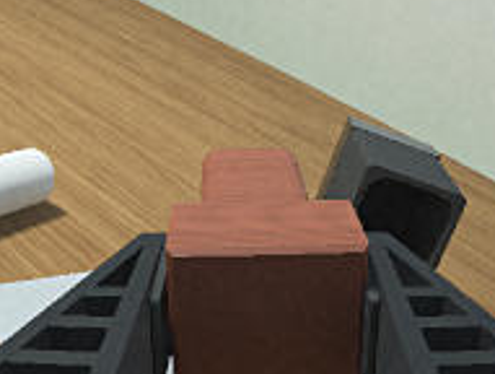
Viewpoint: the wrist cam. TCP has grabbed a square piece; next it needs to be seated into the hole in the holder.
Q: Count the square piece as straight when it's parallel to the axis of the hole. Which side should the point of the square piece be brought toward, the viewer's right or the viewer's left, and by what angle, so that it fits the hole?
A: The viewer's right, 3°
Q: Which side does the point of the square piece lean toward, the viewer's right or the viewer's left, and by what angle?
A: The viewer's left, 3°
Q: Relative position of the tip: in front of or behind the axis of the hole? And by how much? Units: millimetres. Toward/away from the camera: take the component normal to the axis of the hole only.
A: In front, 24.6 mm
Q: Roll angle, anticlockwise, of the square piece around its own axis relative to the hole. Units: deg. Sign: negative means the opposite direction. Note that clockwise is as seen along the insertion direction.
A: +20
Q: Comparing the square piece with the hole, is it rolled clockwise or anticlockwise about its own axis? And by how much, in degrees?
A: Anticlockwise, 20 degrees
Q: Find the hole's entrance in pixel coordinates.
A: (398, 229)
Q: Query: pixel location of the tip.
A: (249, 191)
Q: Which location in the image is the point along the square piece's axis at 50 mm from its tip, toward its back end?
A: (261, 283)
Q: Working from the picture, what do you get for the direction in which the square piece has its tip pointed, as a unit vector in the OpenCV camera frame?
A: [-0.06, -0.30, 0.95]
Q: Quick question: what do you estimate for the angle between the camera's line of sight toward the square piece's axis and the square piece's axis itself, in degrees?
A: 20 degrees
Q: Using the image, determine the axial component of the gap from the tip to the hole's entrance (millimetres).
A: 13.4 mm
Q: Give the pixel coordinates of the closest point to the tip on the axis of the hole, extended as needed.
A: (407, 249)
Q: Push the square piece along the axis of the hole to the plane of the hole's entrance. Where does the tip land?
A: (250, 174)
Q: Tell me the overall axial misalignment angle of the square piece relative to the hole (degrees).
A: 3 degrees
